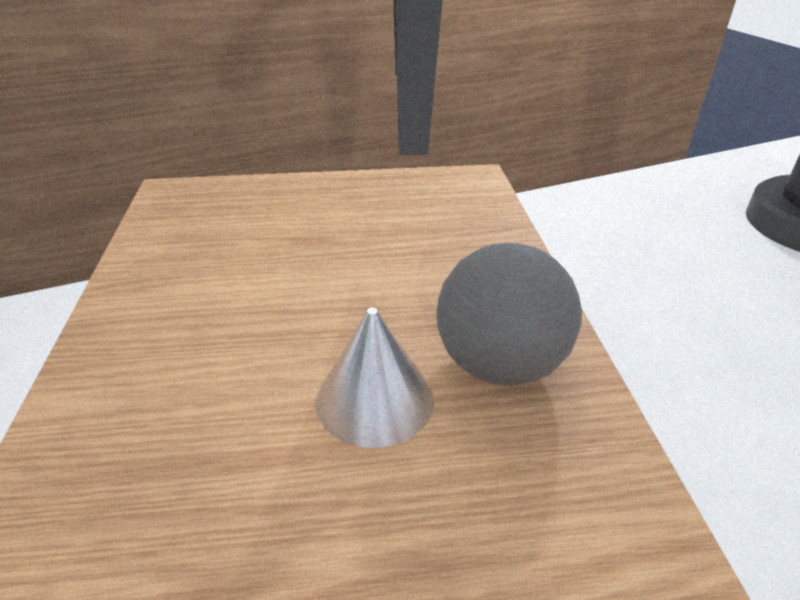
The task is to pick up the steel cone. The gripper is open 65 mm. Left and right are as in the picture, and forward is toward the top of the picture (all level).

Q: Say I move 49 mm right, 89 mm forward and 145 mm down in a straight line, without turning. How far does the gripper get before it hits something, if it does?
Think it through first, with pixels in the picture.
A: Path of the gripper's tip: (409, 106) to (487, 300)
Height above the table: 145 mm to 0 mm
After 105 mm, a finger hits the ball at (482, 289).
Answer: About 105 mm
